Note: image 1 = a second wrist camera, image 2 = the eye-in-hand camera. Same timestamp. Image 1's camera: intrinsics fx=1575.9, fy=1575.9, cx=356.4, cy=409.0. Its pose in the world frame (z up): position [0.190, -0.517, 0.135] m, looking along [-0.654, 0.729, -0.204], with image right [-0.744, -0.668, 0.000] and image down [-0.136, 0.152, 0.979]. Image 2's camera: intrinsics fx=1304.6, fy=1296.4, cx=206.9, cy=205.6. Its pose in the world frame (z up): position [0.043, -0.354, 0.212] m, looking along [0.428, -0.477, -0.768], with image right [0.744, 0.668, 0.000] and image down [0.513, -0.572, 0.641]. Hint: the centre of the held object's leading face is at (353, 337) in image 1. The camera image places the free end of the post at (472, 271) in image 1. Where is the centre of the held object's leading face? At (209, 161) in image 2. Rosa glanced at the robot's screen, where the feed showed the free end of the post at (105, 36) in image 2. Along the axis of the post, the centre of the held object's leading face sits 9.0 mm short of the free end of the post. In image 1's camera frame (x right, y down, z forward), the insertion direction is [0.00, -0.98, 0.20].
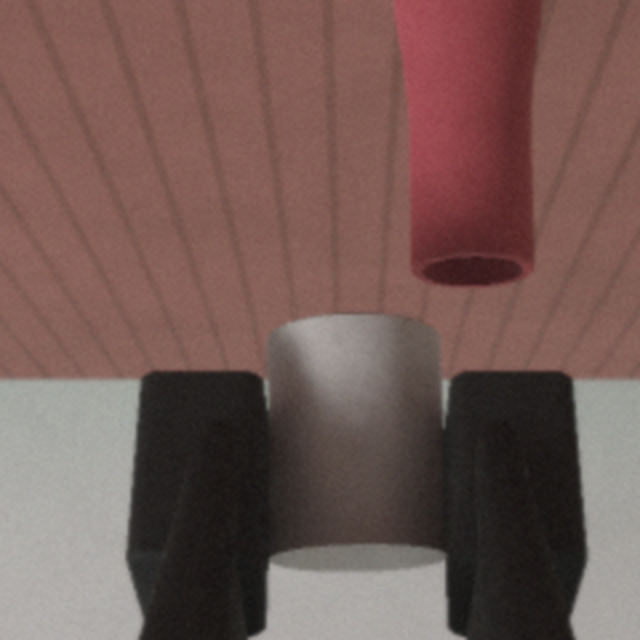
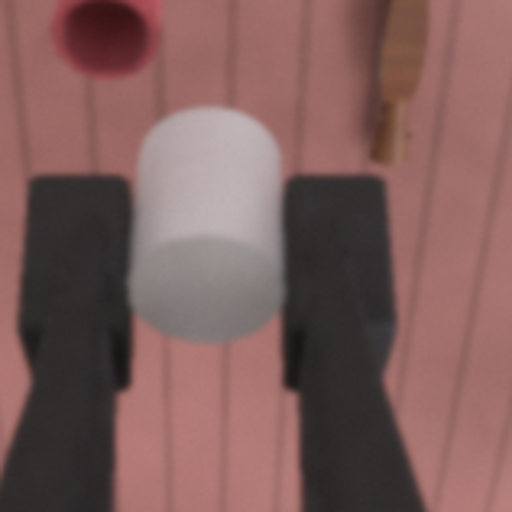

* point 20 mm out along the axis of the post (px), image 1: (475, 479)
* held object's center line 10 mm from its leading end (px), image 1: (356, 448)
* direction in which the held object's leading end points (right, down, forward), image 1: [-0.02, -0.97, 0.25]
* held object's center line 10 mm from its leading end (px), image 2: (208, 224)
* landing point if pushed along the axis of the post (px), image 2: (209, 112)
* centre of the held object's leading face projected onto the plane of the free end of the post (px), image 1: (353, 238)

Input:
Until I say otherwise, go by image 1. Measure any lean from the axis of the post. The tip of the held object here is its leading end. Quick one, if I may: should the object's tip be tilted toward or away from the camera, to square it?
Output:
Toward

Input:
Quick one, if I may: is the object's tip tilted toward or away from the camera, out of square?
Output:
Away

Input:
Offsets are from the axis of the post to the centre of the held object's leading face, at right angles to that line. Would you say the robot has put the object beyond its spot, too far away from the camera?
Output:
No

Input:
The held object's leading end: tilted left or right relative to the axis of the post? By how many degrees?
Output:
left, 1°
